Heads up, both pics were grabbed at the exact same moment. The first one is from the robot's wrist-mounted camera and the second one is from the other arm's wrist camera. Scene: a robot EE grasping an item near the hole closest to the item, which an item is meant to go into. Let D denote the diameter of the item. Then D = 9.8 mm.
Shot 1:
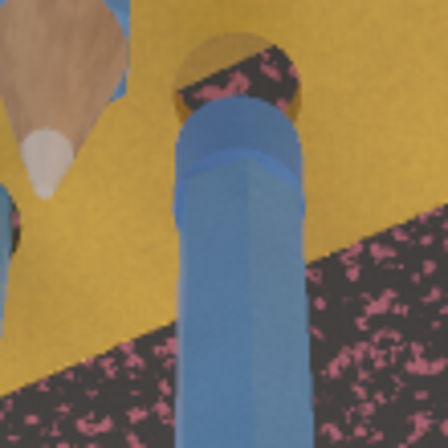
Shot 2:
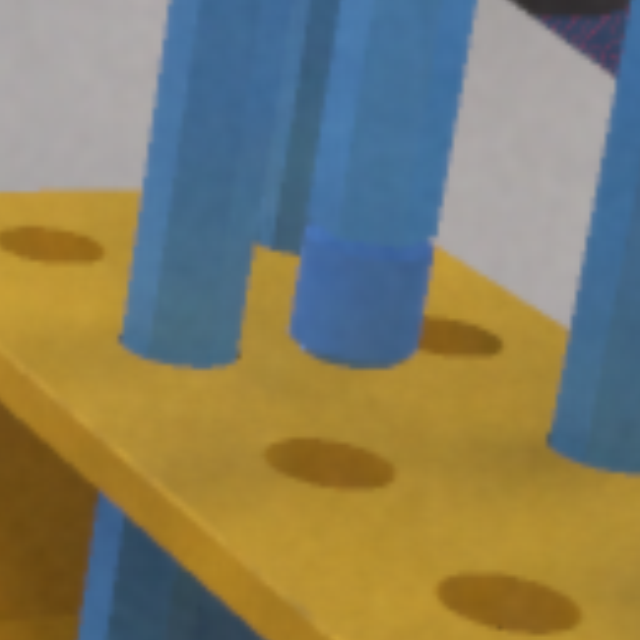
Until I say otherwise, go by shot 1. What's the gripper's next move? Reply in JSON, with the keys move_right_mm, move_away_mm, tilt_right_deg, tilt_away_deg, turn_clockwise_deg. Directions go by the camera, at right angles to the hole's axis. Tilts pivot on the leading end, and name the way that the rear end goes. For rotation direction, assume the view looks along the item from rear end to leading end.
{"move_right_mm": 0.0, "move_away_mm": 0.2, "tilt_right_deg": 0, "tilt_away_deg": 0, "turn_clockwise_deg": 0}
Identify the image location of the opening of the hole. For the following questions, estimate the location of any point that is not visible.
[237, 95]
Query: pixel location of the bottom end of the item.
[238, 150]
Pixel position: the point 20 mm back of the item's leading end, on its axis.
[240, 288]
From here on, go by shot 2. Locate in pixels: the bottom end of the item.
[351, 351]
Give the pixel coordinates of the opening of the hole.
[330, 463]
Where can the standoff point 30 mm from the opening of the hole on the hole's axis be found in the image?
[391, 92]
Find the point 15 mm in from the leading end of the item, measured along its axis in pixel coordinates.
[381, 164]
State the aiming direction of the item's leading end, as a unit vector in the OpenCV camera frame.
[-0.09, 0.94, 0.33]
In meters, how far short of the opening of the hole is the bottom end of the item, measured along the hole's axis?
0.0093 m
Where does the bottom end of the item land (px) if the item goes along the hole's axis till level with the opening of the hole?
[332, 463]
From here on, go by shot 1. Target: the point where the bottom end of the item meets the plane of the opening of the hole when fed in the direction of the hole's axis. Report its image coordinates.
[237, 93]
